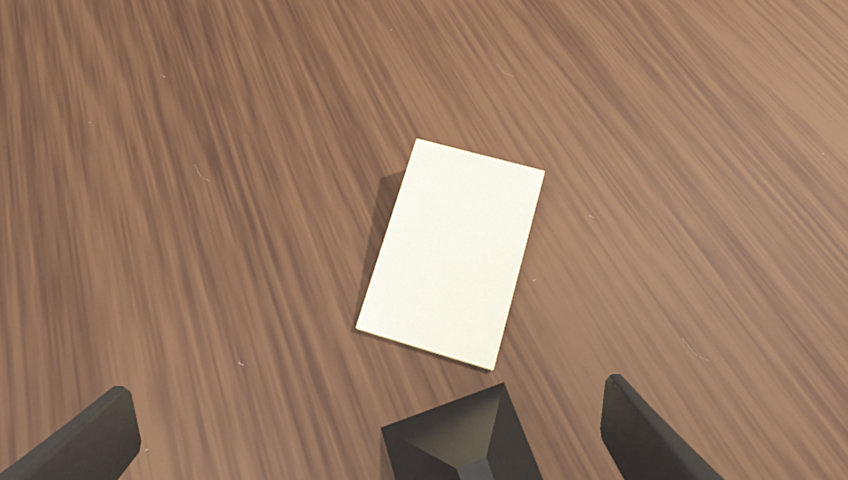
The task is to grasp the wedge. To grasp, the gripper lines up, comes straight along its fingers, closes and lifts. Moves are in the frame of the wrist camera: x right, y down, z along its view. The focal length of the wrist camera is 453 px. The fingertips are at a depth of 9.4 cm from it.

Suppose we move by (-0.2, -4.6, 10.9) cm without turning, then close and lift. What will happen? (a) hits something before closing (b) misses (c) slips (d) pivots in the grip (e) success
a

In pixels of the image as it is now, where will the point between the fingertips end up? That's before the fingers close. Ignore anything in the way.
(394, 217)
